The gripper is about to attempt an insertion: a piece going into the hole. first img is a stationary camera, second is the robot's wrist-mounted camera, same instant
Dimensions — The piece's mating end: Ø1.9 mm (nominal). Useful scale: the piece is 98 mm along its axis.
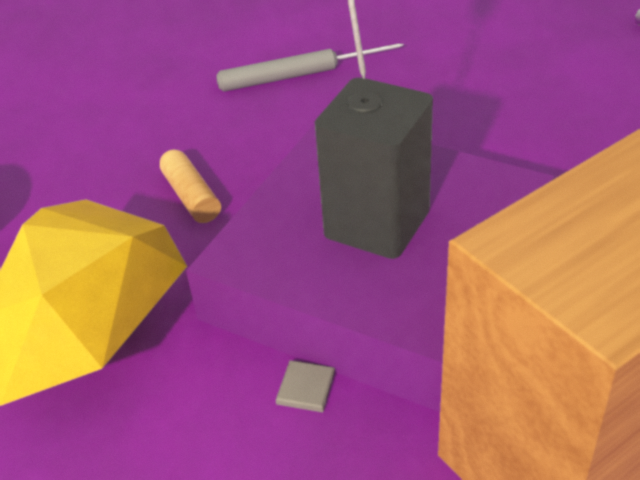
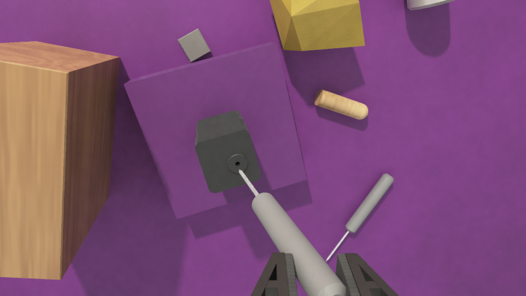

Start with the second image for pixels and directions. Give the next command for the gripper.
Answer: Tilt the piece's tail end 9° to the left and 3° toward the viewer, pivoting on its tip. Then push it straight in.
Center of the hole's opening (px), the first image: [364, 100]
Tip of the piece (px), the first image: [364, 78]
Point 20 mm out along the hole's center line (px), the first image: [363, 47]
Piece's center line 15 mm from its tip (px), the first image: [357, 36]
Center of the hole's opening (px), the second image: [237, 164]
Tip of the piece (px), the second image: [239, 169]
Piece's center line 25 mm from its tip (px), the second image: [253, 190]
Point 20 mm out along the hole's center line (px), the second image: [241, 178]
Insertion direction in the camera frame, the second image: [-0.17, -0.32, 0.93]
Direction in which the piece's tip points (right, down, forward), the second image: [-0.33, -0.32, 0.89]
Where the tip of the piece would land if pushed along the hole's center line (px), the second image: [237, 164]
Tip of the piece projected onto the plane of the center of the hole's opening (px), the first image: [364, 100]

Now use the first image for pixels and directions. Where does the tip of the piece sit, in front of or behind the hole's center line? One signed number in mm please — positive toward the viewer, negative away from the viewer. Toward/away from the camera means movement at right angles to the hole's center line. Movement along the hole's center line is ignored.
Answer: 0.0

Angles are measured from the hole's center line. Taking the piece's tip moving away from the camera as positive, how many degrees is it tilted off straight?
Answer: -7°

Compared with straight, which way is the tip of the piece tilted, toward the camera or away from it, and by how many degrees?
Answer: Toward the camera, 7°
